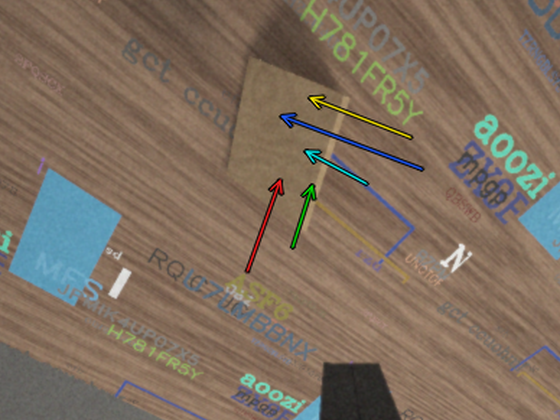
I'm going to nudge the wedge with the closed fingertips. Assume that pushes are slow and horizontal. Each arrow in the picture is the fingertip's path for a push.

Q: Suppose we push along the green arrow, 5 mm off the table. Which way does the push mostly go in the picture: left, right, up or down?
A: up

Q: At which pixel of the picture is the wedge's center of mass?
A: (292, 144)

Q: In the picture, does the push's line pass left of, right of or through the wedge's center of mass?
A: Right of it

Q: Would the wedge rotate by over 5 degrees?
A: Yes.
